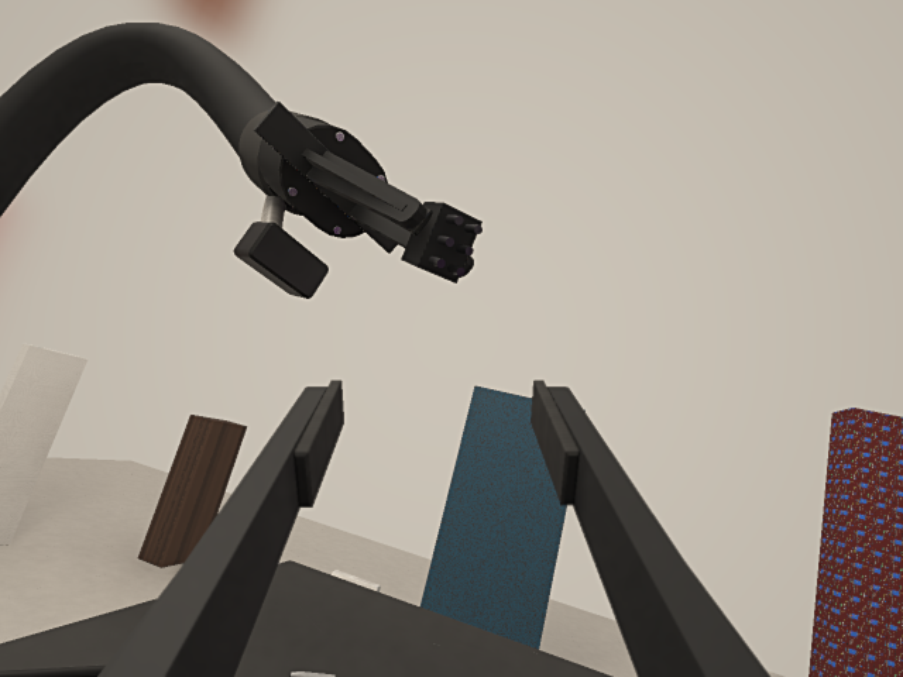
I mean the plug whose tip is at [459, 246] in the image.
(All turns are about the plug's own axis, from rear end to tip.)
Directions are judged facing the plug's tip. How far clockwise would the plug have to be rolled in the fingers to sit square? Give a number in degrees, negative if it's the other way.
18
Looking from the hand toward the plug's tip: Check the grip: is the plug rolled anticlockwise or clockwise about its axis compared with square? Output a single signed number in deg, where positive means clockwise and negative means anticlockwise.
18
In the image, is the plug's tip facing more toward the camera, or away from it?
Toward
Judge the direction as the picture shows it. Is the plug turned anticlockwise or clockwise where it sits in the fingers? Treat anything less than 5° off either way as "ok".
Anticlockwise
